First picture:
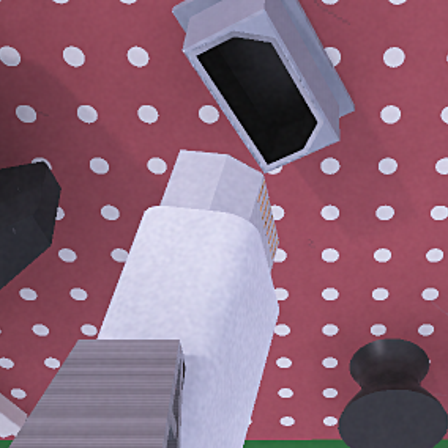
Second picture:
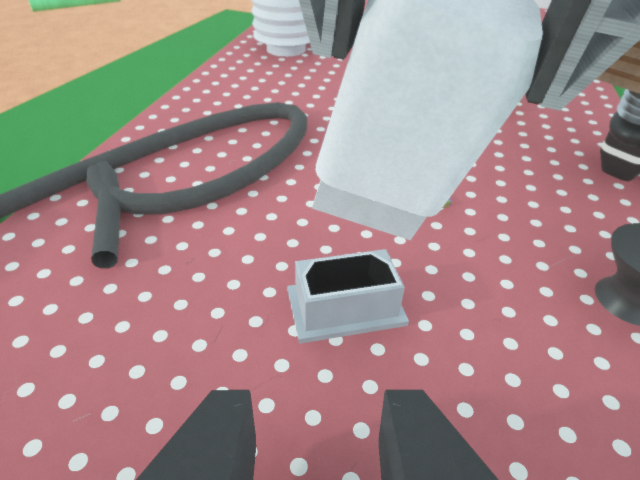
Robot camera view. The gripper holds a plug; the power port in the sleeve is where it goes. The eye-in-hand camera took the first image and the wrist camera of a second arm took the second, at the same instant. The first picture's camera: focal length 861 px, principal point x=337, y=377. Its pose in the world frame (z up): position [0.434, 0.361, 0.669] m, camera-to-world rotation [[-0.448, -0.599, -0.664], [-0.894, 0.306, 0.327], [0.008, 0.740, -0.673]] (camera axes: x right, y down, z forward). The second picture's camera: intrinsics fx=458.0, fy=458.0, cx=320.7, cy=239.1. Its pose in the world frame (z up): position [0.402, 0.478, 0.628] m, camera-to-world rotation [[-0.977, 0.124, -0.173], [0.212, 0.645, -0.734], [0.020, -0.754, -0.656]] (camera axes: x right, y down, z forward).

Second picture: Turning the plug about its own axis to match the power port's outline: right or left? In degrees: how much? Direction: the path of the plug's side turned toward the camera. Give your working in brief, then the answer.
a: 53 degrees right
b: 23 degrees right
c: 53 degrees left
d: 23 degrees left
Across its tip, its midline runs from x=317, y=189 to x=412, y=221
Matched to the power port, that would run from x=316, y=206 to x=410, y=205
So it's rolled about 23° left
So: b
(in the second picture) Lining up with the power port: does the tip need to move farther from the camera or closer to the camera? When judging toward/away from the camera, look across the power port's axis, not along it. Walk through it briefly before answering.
The second picture: tip at x=365, y=205, power port at x=348, y=273
The first picture: tip at x=235, y=204, power port at x=264, y=98
Let g be the gap along the axis, d the offset away from the second picture's camera, and s the offset to the right in the second picture
s ≈ 2.3 mm
In the second picture it looks 14.3 mm out along the axis: 0.71 g + 0.71 d - 0.01 s = 14.3
In the first picture it looks -2.6 mm across the axis (right is positive): 0.96 d + 0.28 s = -2.6
Solving: g = 23.6 mm, d = -3.4 mm
So: farther
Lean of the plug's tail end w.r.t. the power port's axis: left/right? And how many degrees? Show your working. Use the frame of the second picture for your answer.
Tip at x=365, y=205
30 mm back along its center line: x=422, y=89
If it were straight, that would be at x=380, y=59
The difference has a component of 43.3 px right
At about 6.29 px/mm, that's 43.3 / 6.29 = 6.9 mm
Its tail end leans asin(6.9 / 30) = 13° that way, so its tip points left
So: right, 13 degrees
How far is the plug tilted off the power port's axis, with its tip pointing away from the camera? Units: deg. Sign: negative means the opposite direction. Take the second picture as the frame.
14
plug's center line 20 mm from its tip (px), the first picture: x=196, y=325
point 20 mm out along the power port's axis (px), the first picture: x=257, y=172
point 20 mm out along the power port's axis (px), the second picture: x=354, y=208
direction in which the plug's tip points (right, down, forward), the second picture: [-0.22, 0.54, 0.81]
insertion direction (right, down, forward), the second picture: [-0.02, 0.75, 0.66]
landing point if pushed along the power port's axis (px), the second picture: x=357, y=283
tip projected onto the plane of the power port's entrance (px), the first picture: x=246, y=114
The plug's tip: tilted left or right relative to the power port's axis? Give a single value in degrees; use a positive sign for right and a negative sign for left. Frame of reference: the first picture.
9
